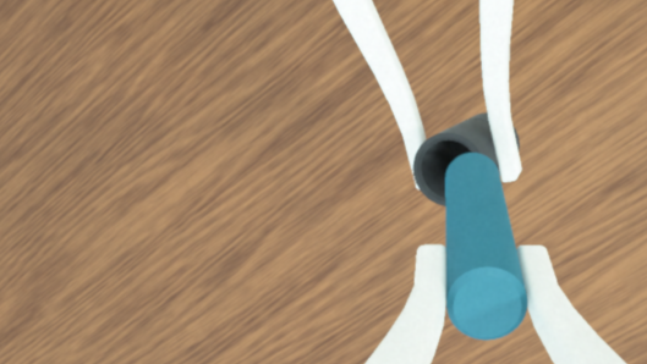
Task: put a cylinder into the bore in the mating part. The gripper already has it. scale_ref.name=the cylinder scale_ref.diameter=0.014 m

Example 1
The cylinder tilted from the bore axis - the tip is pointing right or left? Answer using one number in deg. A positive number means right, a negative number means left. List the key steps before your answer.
Tip at (472, 177)
50 mm back along its center line: (480, 251)
If it were straight, that would be at (407, 226)
The difference has a component of 70.6 px right
At about 4.77 px/mm, that's 70.6 / 4.77 = 14.8 mm
Its back end leans asin(14.8 / 50) = 17° that way, so its tip points left
Final answer: -17
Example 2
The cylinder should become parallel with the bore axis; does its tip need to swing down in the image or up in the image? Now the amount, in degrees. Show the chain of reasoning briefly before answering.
Tip at (472, 177)
50 mm back along its center line: (480, 251)
If it were straight, that would be at (407, 226)
The difference has a component of 21.8 px down in the image
At about 4.76 px/mm, that's 21.8 / 4.76 = 4.6 mm
Its back end leans asin(4.6 / 50) = 5° that way, so its tip points up in the image
Final answer: Down, 5°
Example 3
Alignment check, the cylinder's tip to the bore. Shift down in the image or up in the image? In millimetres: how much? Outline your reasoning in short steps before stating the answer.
Tip at (472, 177), bore at (448, 170)
Gap along the axis ≈ 6.4 mm
Pushed straight in, it lands at (478, 172)
Its miss has a component of 0.4 px down in the image
Scale that way ≈ 3.64 px/mm
Offset = 0.4 / 3.64 = 0.1 mm
Final answer: Up, 0.1 mm
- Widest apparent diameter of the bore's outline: 60 px
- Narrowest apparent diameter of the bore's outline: 56 px
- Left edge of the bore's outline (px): (420, 168)
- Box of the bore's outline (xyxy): [420, 140, 477, 199]
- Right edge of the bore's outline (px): (477, 172)
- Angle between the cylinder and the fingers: 0°
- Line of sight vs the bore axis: 20°
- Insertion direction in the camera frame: [0.32, -0.24, 0.92]
